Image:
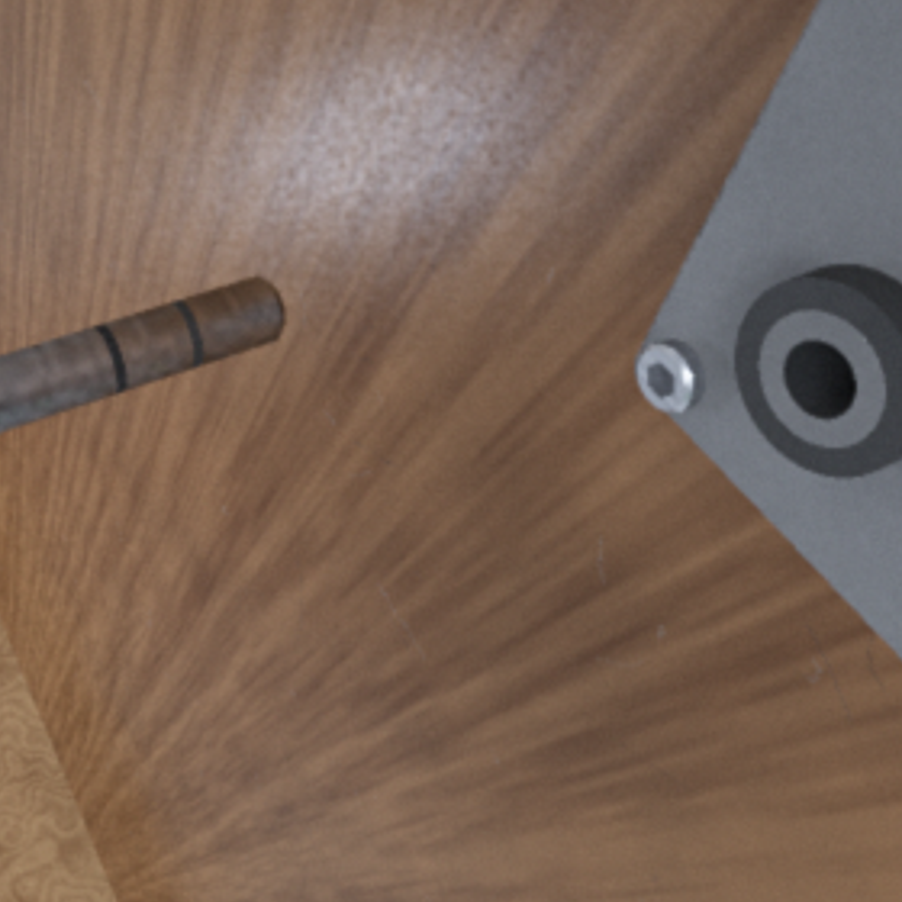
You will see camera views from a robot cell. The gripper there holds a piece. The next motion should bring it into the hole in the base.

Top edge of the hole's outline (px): (805, 340)
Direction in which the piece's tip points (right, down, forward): [0.89, -0.33, 0.31]
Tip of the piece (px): (274, 306)
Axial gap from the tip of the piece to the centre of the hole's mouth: 29.3 mm
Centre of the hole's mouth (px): (819, 379)
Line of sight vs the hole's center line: 44 degrees
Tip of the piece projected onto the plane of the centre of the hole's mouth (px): (524, 225)
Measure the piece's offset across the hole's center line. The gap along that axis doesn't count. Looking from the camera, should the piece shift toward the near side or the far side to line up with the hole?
Near side
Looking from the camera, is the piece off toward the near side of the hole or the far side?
Far side
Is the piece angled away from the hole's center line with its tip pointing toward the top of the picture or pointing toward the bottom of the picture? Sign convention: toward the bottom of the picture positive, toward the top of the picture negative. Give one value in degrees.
0
